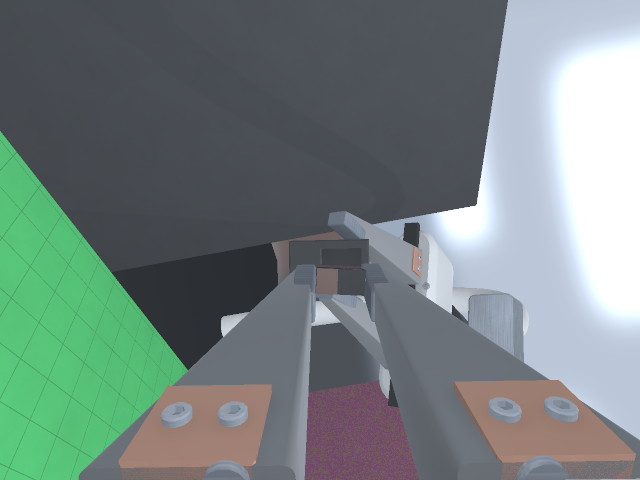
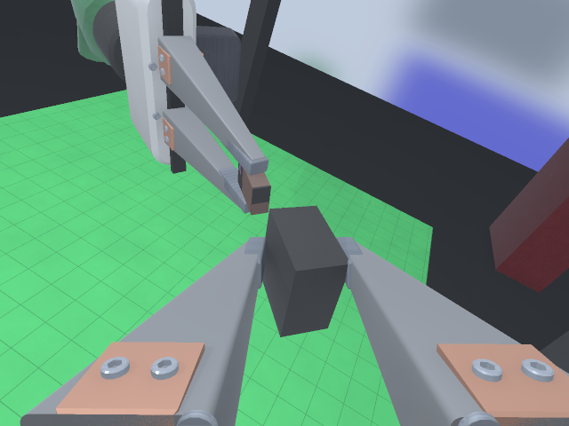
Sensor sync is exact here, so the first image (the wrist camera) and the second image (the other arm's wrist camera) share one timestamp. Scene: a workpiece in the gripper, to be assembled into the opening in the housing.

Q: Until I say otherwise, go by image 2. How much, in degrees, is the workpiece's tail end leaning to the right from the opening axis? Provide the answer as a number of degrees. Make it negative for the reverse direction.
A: -1
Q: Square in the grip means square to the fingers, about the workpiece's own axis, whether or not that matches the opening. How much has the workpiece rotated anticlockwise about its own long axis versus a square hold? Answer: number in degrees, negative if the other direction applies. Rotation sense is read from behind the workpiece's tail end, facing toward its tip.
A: -4
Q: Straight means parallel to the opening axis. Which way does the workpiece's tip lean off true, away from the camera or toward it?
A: Away
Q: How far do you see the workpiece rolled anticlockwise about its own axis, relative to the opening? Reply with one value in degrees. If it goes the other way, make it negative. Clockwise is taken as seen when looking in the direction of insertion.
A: -4
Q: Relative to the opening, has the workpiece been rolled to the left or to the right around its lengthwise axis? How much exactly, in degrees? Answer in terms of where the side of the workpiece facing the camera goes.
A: 4° left
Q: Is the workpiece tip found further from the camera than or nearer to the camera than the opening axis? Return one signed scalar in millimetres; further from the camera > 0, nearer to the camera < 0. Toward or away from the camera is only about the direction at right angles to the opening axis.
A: -3.0
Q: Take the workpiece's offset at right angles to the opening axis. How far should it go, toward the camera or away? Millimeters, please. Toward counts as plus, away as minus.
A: -3.0 mm
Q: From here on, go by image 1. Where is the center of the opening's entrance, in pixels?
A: (340,259)
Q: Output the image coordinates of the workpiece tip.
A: (337,276)
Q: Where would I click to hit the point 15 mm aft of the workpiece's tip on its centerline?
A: (339,279)
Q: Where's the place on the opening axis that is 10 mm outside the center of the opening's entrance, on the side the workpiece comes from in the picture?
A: (339,258)
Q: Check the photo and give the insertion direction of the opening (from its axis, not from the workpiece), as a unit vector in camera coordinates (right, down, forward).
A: [0.10, 0.08, 0.99]
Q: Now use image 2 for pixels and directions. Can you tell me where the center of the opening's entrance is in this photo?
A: (290,230)
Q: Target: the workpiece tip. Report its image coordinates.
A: (261,201)
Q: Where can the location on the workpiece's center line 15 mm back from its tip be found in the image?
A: (252,182)
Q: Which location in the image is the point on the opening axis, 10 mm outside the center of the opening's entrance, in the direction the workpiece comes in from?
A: (283,216)
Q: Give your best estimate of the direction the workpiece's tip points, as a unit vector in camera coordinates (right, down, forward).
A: [0.33, 0.68, -0.65]
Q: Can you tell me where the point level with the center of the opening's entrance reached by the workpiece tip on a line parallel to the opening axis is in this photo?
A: (273,232)
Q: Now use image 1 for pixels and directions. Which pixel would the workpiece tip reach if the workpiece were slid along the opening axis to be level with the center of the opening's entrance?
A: (340,275)
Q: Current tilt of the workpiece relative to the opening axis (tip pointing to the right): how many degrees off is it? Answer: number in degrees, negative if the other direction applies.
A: -6
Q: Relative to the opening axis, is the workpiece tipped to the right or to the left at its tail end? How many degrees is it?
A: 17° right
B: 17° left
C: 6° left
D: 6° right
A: D
